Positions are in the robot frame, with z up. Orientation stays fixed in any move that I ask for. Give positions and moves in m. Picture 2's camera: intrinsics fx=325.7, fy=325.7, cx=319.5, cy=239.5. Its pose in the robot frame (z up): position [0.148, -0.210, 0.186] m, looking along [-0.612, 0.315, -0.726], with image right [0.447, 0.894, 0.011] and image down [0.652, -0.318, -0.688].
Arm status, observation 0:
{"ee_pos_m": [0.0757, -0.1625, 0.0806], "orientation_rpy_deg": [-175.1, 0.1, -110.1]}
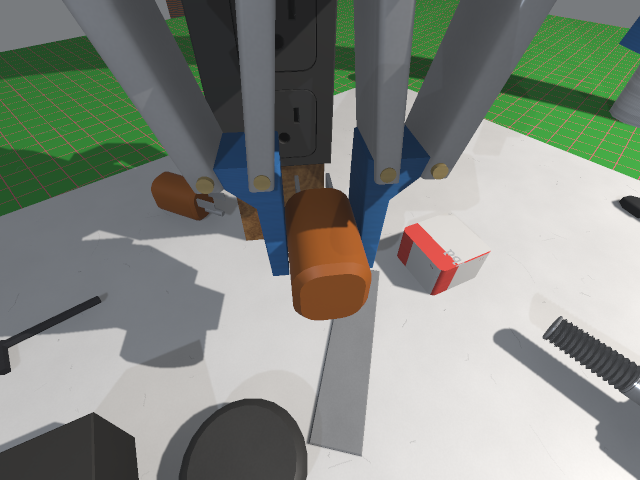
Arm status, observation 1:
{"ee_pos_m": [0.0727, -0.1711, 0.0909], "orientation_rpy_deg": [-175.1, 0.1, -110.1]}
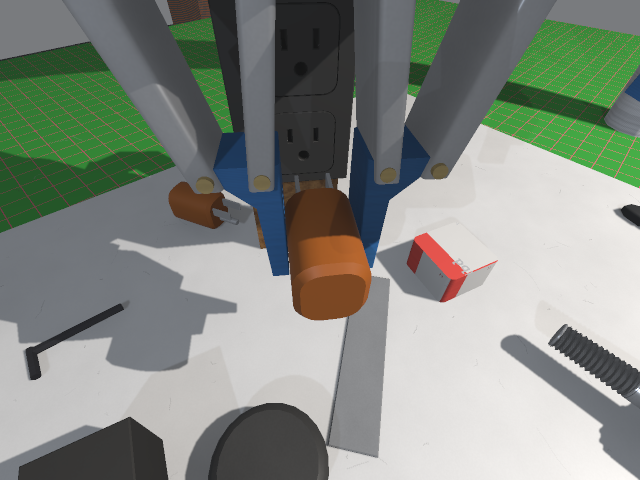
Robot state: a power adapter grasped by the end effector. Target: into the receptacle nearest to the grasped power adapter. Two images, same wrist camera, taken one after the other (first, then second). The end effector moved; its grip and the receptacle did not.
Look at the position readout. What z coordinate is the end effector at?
0.0909

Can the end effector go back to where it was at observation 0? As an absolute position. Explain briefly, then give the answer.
Now at [0.0727, -0.1711, 0.0909]
Move by [0.0030, 0.0086, -0.0103]
x: 0.0727 + 0.0030 = 0.0757
y: -0.1711 + 0.0086 = -0.1625
z: 0.0909 - 0.0103 = 0.0806
Answer: [0.0757, -0.1625, 0.0806]
